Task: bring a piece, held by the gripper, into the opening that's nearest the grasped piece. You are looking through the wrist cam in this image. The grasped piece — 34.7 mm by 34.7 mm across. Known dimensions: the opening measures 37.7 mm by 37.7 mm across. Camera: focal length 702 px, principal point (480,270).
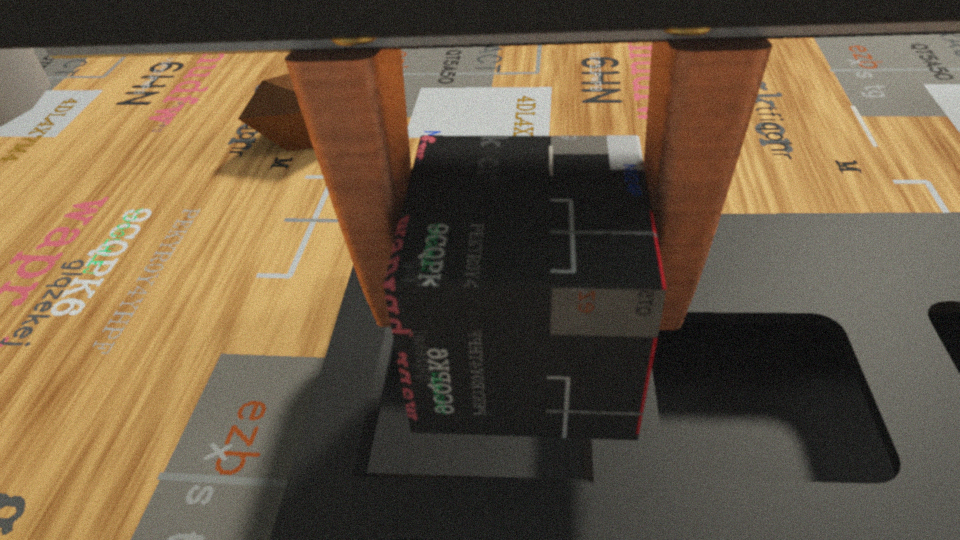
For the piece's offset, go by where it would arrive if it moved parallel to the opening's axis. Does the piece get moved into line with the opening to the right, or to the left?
left
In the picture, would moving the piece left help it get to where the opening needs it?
Yes
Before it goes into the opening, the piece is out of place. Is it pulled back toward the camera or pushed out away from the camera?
Pulled back
